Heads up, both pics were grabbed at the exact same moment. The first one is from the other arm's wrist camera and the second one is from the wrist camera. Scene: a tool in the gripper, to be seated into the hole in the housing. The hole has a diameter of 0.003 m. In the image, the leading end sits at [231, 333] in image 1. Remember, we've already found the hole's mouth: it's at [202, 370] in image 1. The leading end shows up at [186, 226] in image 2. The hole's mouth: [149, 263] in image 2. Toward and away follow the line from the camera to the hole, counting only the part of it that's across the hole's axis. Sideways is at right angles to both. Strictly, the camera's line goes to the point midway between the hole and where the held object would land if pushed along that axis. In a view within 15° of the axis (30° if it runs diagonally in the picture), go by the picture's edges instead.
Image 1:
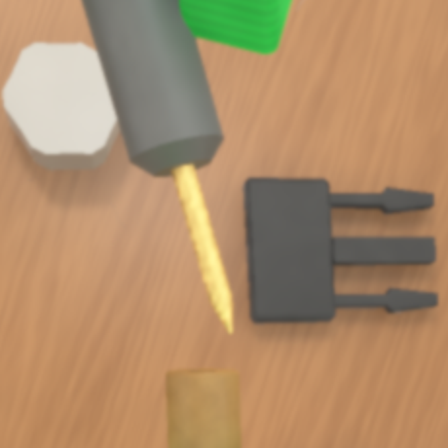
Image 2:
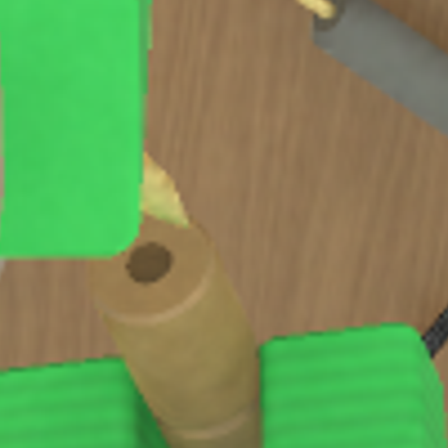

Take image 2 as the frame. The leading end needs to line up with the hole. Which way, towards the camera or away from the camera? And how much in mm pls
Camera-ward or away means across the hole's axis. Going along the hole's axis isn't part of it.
Away, 1.7 mm
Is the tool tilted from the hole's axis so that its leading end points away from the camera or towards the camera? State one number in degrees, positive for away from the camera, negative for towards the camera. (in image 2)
-6.7
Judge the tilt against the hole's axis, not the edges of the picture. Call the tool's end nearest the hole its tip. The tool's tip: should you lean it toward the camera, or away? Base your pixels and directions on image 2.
away
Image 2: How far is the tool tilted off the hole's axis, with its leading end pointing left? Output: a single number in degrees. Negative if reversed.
-13.6
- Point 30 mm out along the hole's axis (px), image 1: [192, 91]
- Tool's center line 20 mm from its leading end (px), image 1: [178, 155]
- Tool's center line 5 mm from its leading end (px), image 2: [146, 184]
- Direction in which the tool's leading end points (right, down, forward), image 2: [0.49, 0.59, 0.64]
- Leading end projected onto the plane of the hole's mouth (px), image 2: [202, 262]
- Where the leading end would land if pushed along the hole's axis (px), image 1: [232, 370]
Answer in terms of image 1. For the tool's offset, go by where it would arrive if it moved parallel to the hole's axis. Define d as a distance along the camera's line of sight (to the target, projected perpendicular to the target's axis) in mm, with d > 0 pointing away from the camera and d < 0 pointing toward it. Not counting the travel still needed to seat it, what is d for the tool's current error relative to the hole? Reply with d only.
-1.0
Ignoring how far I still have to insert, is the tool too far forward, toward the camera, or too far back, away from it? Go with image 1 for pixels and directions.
It's too far forward.
